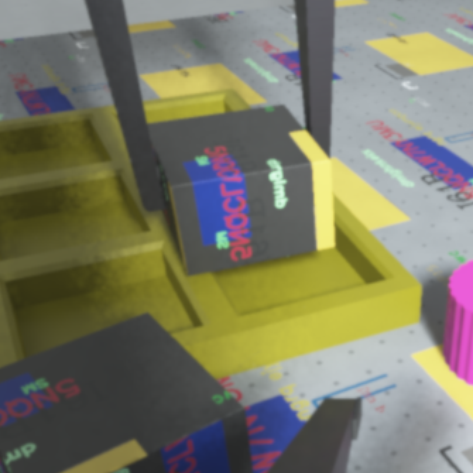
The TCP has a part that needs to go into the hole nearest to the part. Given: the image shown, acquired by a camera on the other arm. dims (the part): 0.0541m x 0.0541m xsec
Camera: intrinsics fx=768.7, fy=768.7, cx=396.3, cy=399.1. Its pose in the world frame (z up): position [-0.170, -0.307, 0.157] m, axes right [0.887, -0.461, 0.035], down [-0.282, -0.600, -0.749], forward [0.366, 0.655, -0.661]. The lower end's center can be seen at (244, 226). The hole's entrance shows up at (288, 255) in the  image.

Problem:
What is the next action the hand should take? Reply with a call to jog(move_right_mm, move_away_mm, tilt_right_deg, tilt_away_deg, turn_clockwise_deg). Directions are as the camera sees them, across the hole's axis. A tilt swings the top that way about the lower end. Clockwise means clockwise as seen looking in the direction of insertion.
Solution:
jog(15.5, -17.6, 1, 0, -4)
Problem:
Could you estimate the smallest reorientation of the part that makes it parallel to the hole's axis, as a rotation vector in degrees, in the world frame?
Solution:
[0, 1, 0]
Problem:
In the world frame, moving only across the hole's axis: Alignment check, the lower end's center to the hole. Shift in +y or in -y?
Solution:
-y
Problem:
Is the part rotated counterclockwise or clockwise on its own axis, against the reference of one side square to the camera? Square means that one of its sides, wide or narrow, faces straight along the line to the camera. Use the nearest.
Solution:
counterclockwise
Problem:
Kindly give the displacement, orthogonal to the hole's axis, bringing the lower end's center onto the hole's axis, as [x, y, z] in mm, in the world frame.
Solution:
[9.4, -21.5, 0.0]
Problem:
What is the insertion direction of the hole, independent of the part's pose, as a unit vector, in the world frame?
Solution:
[0.00, 0.00, -1.00]
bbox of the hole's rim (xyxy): [194, 209, 387, 312]
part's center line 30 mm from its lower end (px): (234, 152)
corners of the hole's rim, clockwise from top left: (194, 236), (326, 209), (387, 276), (241, 312)
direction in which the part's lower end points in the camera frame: [-0.02, 0.74, 0.67]
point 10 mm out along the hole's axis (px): (286, 232)
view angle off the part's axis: 61°
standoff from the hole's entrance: 3.4 mm
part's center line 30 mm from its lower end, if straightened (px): (236, 151)
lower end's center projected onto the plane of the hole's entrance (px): (245, 234)
